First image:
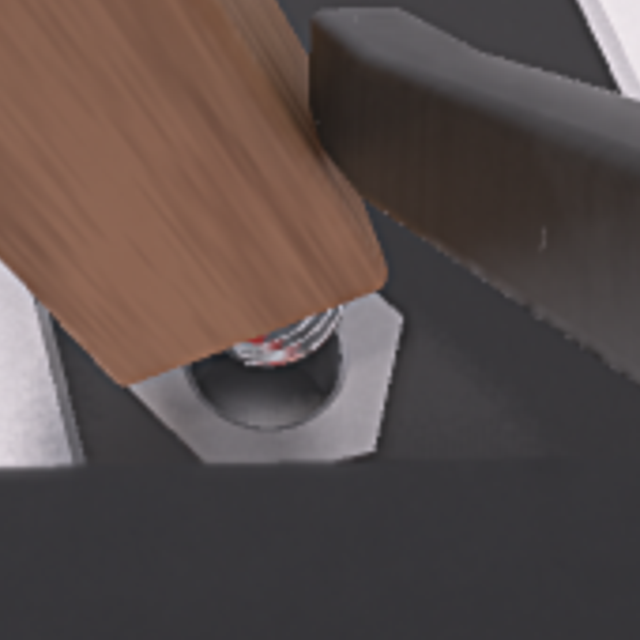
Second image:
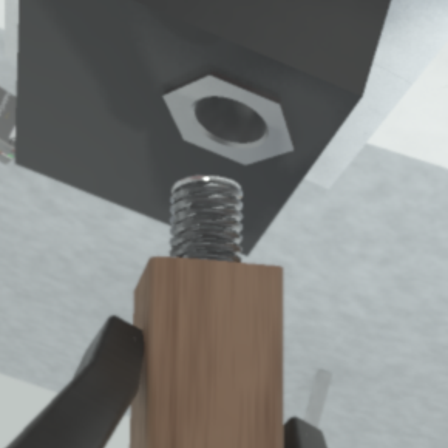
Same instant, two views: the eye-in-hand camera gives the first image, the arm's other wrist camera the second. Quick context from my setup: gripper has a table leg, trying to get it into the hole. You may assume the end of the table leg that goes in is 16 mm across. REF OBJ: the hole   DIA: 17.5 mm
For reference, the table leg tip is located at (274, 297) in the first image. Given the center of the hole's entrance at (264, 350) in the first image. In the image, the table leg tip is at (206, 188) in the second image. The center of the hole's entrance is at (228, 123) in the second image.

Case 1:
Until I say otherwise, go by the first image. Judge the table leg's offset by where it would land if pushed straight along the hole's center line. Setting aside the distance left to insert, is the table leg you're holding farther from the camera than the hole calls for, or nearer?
Nearer
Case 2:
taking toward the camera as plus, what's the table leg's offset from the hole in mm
+2 mm
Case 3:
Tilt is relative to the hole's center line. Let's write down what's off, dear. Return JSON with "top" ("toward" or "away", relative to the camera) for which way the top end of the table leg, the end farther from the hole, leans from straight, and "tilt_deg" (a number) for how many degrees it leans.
{"top": "toward", "tilt_deg": 3}
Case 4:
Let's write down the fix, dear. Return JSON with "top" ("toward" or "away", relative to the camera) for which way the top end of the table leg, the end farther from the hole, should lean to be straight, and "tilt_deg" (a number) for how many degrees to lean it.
{"top": "away", "tilt_deg": 3}
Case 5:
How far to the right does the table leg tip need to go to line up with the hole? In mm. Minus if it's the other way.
-1
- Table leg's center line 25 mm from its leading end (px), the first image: (199, 194)
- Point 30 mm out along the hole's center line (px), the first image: (274, 230)
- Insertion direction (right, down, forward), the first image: [0.07, 0.56, 0.82]
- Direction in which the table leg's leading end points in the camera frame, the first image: [0.38, 0.52, 0.77]
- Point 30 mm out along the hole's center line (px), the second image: (188, 232)
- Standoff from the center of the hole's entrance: 19 mm
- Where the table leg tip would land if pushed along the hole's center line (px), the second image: (232, 118)
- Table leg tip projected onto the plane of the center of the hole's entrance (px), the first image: (268, 370)
